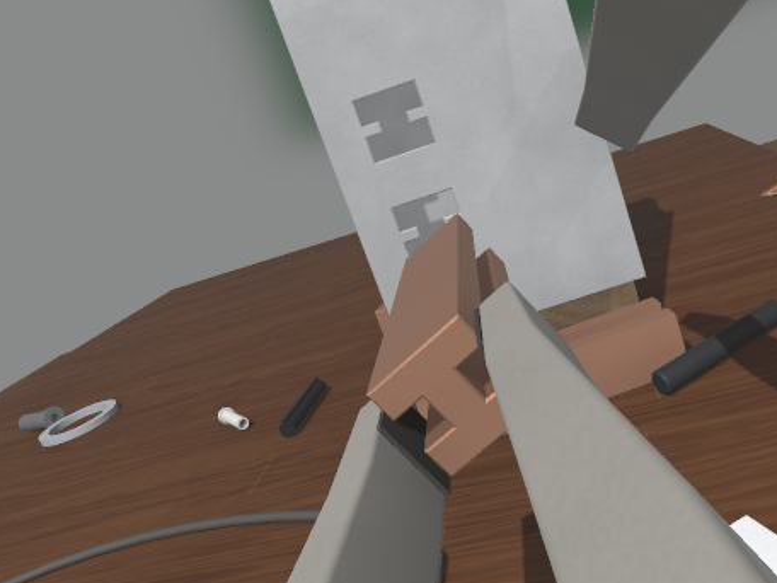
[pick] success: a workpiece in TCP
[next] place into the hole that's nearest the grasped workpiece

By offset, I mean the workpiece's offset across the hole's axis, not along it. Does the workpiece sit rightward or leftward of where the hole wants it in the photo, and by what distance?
Rightward, 10.0 mm
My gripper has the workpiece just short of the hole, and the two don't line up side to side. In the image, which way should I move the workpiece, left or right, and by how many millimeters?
Left, 10.0 mm
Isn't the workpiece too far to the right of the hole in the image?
Yes
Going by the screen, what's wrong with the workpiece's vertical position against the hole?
It's high
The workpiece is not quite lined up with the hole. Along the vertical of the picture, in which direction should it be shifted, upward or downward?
Downward
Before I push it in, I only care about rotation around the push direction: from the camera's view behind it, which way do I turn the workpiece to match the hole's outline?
Clockwise
